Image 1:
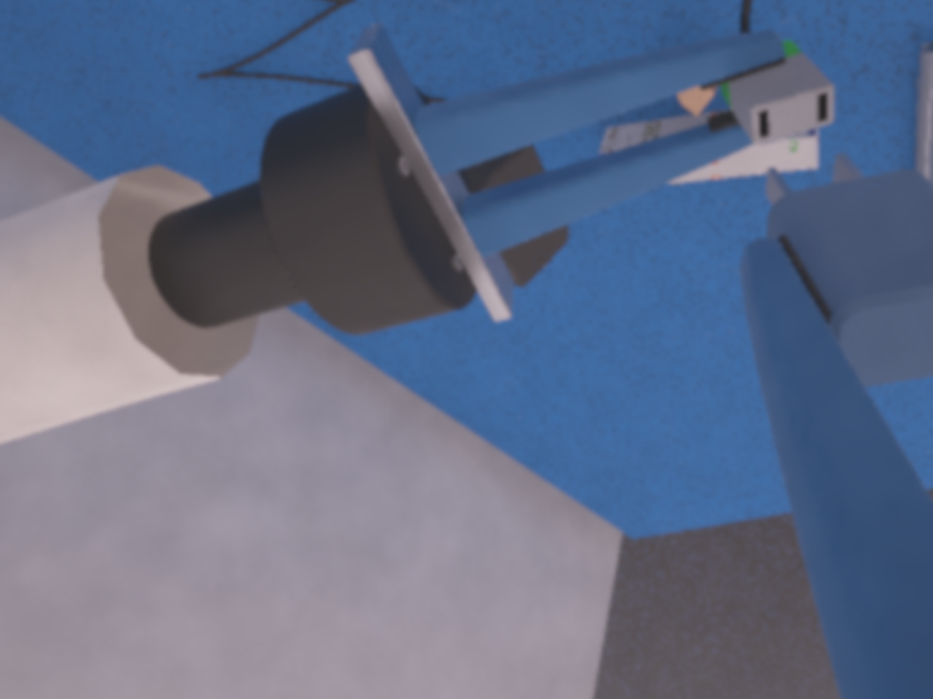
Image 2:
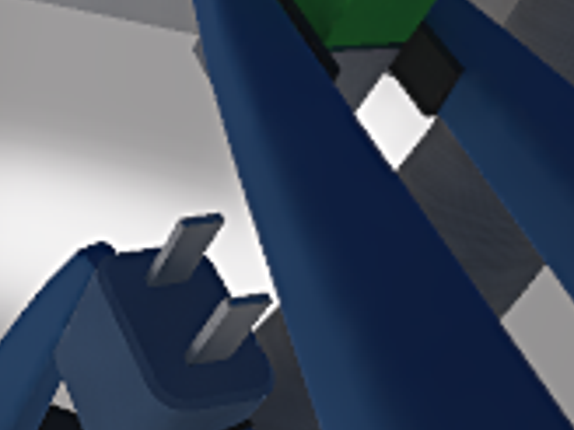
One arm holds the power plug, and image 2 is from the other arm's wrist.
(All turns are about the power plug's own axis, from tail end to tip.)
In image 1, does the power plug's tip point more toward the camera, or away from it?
Away

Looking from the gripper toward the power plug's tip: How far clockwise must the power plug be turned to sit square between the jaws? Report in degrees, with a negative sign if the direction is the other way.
13
